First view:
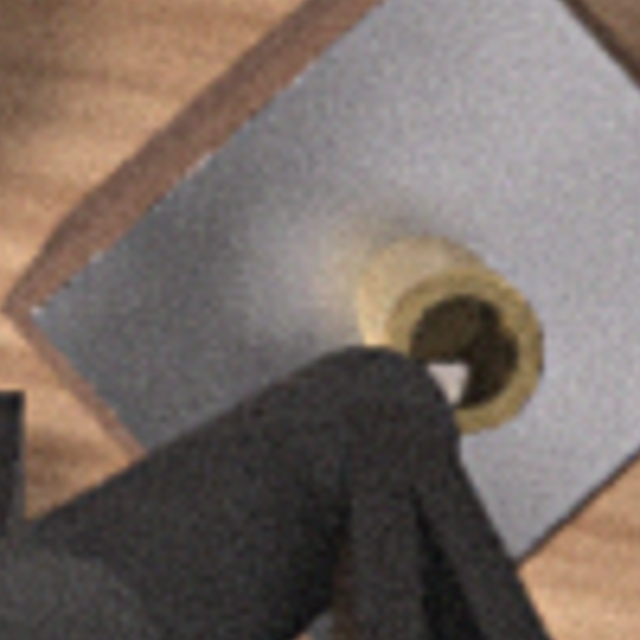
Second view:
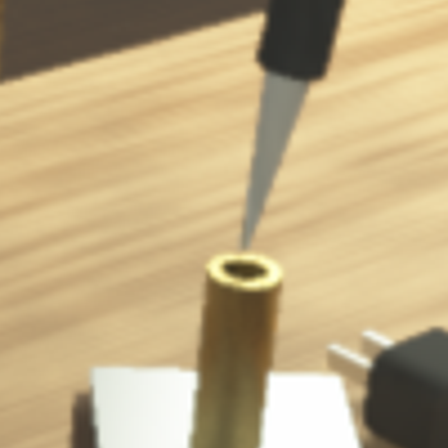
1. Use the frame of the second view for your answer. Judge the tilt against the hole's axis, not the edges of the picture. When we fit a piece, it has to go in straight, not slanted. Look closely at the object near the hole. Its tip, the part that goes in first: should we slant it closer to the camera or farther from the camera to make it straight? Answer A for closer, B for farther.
B
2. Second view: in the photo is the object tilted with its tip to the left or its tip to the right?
left
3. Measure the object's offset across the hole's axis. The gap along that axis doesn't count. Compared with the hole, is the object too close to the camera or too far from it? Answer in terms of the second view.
Too far
